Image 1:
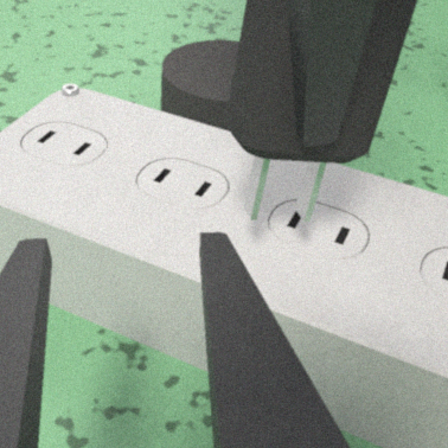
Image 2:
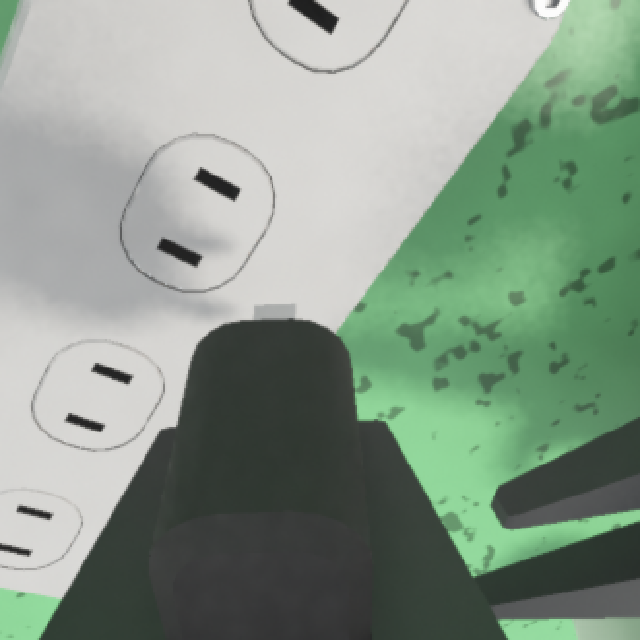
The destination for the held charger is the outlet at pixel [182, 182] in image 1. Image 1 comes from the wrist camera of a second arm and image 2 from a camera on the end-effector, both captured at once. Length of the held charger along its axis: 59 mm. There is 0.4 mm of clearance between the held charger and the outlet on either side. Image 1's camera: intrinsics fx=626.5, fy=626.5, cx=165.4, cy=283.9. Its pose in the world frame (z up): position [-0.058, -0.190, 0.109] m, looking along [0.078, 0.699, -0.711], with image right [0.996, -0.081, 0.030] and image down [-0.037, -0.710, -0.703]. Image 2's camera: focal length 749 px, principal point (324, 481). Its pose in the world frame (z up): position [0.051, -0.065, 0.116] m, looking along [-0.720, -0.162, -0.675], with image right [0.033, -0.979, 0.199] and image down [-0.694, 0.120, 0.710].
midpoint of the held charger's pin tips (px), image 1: (276, 215)
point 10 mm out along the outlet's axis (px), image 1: (184, 151)
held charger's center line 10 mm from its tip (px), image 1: (285, 175)
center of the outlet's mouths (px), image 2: (98, 399)
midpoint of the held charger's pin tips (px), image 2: (277, 343)
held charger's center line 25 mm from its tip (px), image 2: (274, 437)
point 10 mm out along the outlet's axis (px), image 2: (98, 435)
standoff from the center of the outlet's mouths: 13.0 mm
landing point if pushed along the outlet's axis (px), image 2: (266, 299)
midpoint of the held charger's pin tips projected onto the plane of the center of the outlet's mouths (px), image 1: (268, 256)

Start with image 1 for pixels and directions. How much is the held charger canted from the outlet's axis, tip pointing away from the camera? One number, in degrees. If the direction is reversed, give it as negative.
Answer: -11

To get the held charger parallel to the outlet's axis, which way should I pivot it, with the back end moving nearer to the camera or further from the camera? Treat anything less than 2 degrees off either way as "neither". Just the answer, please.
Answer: nearer

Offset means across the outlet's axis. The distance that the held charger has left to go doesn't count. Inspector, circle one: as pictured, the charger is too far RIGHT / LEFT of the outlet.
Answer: Right

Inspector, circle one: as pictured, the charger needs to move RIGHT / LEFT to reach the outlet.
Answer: Left

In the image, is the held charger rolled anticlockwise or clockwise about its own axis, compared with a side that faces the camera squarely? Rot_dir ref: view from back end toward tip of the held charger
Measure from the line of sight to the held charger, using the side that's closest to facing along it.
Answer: anticlockwise

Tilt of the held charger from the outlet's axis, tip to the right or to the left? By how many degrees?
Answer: 4 degrees left

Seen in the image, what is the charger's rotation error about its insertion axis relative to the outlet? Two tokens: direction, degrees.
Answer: anticlockwise 35

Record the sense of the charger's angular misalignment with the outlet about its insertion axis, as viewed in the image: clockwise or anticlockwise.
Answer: anticlockwise

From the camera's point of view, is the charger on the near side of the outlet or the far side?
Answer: The near side.

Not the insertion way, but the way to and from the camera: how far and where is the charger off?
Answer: 26.7 mm too close to the camera

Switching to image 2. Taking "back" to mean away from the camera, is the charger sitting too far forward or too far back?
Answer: too far forward

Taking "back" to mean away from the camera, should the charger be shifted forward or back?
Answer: back
